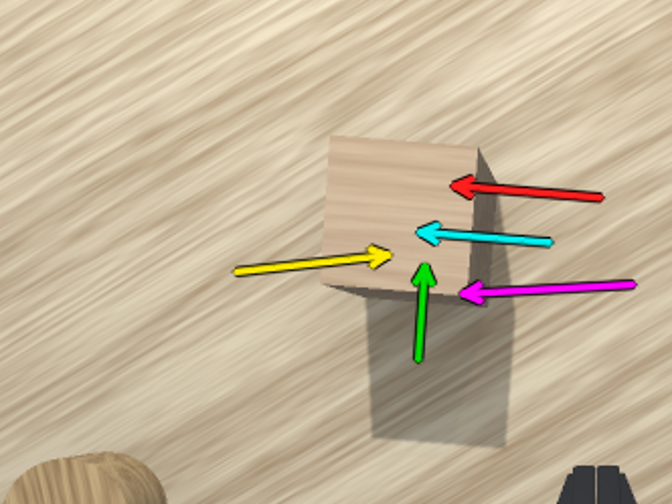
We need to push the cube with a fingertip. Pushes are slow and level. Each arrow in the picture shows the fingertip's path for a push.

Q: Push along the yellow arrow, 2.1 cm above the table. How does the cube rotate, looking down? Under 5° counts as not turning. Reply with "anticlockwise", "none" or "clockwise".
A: anticlockwise
